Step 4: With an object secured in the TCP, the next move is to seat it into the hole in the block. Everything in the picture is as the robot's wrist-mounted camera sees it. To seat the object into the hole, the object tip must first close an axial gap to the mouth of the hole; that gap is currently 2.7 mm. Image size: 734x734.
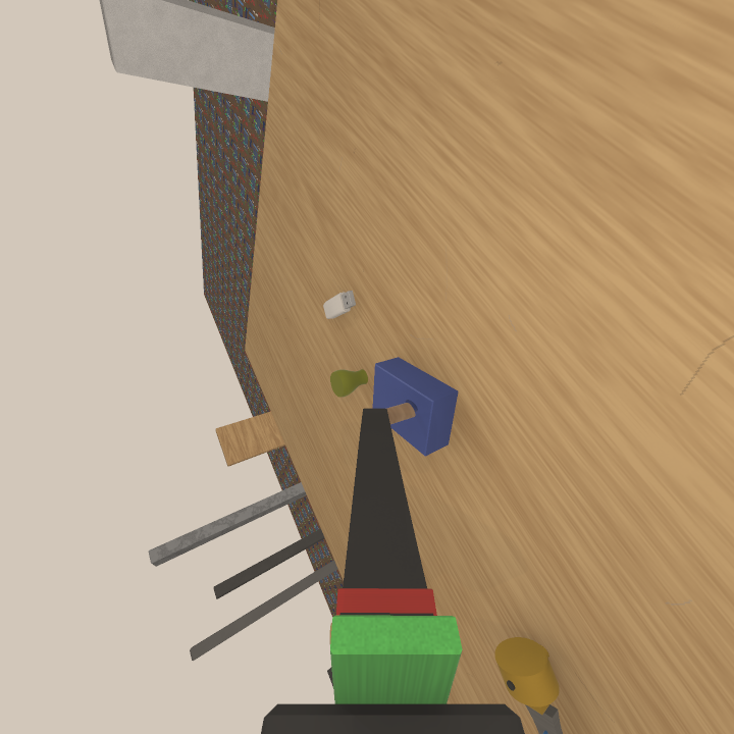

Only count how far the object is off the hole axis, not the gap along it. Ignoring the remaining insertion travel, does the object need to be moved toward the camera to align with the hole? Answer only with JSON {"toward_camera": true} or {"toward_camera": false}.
{"toward_camera": false}
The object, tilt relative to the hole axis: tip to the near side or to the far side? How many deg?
4° to the far side
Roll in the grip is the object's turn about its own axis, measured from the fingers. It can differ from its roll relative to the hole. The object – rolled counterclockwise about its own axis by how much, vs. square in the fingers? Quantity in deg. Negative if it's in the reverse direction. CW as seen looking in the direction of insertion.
-29
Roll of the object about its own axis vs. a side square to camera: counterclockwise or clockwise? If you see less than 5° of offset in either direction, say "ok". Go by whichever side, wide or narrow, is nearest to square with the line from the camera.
Counterclockwise
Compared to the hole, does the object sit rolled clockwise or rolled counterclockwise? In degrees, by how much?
29° clockwise
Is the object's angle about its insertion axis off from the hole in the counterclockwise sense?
No.
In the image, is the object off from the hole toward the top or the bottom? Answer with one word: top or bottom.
bottom
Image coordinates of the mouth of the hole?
(411,405)
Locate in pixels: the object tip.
(411,409)
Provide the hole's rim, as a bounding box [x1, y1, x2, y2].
[405, 399, 417, 411]
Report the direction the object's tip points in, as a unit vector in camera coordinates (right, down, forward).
[0.81, -0.15, 0.57]
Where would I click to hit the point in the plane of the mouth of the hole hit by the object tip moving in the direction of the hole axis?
(414,408)
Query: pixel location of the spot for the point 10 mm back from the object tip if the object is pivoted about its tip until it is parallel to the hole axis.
(398,414)
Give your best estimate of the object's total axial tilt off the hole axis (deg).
5
